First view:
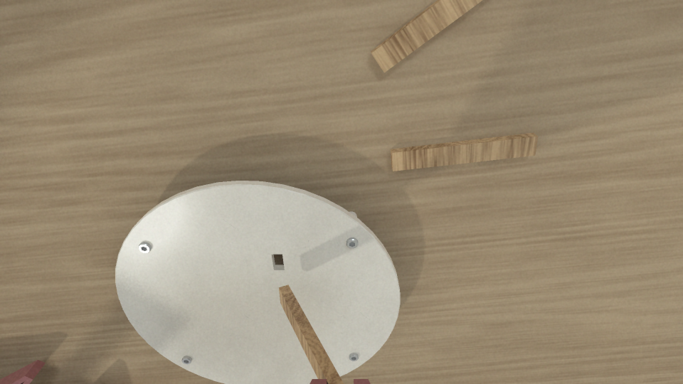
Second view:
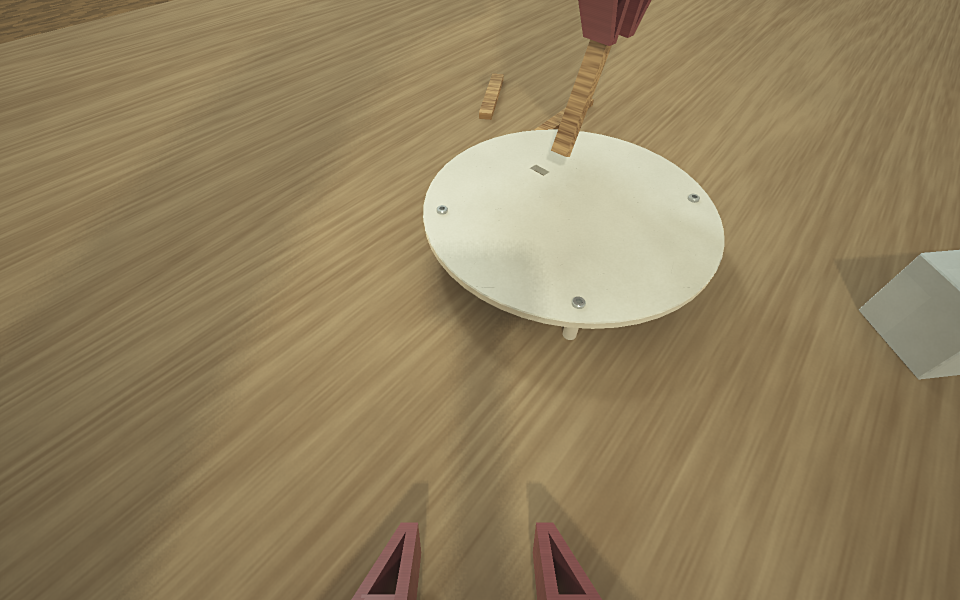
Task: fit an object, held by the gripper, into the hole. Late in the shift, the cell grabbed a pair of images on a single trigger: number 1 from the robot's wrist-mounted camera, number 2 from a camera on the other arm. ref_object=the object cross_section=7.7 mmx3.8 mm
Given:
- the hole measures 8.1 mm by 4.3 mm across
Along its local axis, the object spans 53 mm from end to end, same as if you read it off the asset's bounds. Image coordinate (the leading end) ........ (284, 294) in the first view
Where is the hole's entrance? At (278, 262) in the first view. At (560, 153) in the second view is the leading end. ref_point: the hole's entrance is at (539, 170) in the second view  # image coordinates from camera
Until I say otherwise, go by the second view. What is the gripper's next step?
Swing the object's tail end 11.8 degrees to the left and 24.4 degrees nearer to the camera, pivoting on its leading end. Shift the object 7.7 mm to the left and 1.5 mm further from the camera. Then guide it straight in.
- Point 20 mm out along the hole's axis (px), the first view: (269, 300)
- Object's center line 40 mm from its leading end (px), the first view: (328, 377)
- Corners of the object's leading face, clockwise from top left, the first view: (278, 287), (288, 284), (289, 300), (280, 303)
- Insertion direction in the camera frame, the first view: [0.00, -0.49, 0.87]
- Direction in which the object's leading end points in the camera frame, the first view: [-0.45, -0.38, 0.81]
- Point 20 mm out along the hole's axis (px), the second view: (545, 127)
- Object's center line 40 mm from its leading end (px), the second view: (598, 48)
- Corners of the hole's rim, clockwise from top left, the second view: (529, 168), (535, 164), (549, 171), (543, 175)
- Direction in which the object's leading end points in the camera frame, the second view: [-0.28, 0.84, 0.46]
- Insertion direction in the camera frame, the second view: [-0.01, 0.64, 0.77]
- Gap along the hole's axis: 9.9 mm
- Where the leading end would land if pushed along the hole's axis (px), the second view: (556, 174)
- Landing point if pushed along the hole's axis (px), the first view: (287, 275)
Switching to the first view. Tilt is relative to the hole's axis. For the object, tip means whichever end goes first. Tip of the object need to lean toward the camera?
Yes
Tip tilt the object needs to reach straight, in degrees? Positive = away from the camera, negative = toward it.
-10.9°
